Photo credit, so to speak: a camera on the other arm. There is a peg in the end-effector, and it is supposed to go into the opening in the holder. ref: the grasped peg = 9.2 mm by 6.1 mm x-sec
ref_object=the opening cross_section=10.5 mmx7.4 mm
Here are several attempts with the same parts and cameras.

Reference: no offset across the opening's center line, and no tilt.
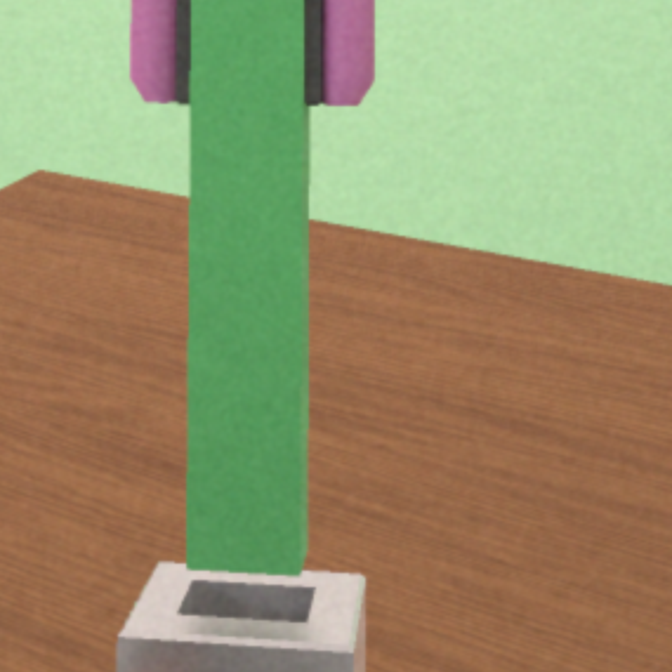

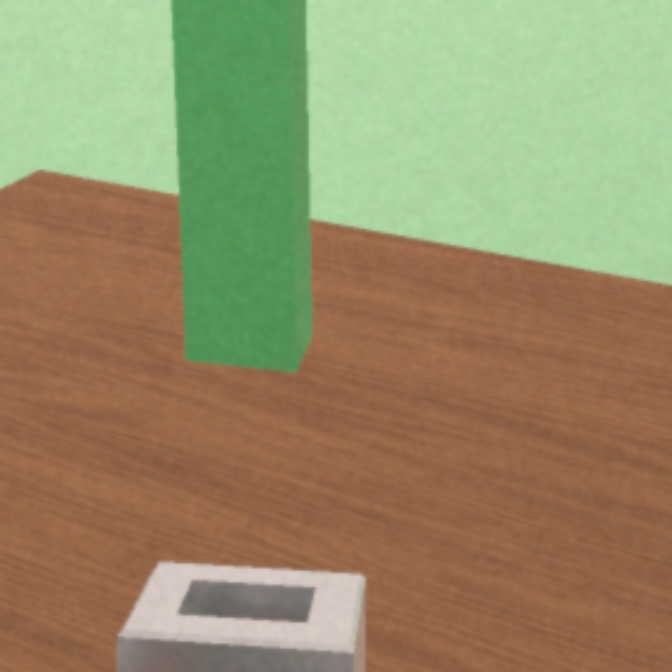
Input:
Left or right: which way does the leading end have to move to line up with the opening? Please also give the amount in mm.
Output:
0.0 mm
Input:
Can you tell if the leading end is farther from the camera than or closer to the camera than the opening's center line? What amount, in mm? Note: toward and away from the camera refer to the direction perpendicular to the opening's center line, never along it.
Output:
Closer, 0.4 mm
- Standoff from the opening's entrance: 20.4 mm
